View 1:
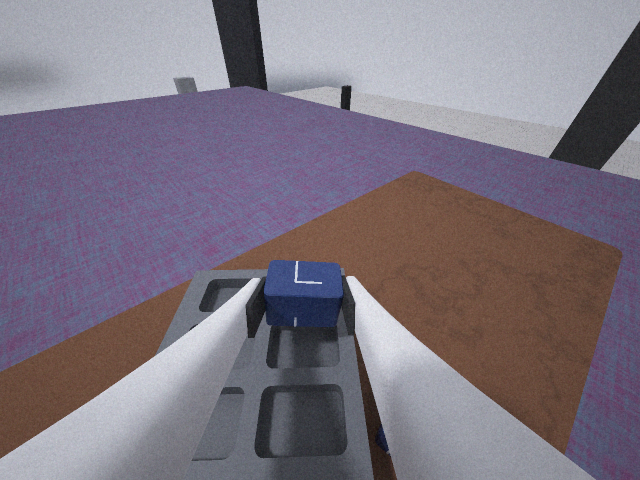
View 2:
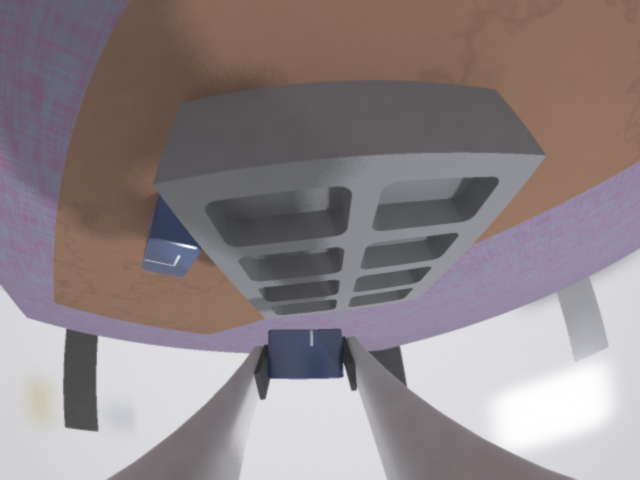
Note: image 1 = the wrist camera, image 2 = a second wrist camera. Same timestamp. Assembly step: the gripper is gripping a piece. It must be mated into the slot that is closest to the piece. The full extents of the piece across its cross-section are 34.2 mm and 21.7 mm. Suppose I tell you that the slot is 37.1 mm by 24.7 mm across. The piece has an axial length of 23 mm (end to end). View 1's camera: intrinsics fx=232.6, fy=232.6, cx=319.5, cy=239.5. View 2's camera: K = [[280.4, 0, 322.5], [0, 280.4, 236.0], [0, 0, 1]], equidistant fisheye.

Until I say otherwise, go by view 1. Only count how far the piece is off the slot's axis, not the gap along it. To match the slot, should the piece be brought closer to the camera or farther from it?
Closer
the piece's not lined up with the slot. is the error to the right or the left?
to the right
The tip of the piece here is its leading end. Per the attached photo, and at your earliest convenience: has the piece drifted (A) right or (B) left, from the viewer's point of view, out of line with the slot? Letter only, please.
A
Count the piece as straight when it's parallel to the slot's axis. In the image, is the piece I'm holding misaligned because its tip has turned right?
No
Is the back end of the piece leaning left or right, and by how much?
Right, 5.6°
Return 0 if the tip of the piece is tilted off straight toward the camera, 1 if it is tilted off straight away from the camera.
0
